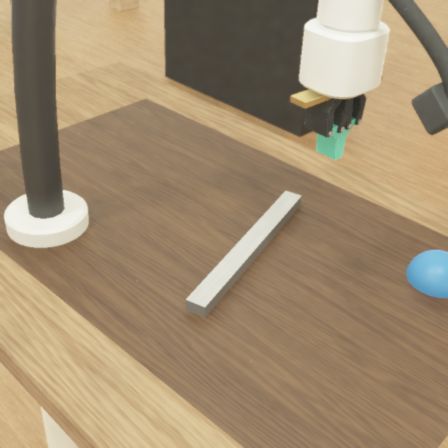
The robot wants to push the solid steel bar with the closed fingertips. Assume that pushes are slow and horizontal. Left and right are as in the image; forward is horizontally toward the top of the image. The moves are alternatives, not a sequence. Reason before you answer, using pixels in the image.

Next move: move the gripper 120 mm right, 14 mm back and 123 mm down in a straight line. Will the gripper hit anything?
Path of the gripper's tip: [328, 153] to [431, 270]
Height above the table: 137 mm to 13 mm
After 153 mm, a finger hits the dome at [433, 261].
Answer: Yes

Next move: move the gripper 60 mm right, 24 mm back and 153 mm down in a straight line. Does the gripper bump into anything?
Path of the gripper's tip: [328, 153] to [371, 297]
Height above the table: 137 mm to -16 mm
After 150 mm, a finger hits the table at [379, 287].
Answer: Yes
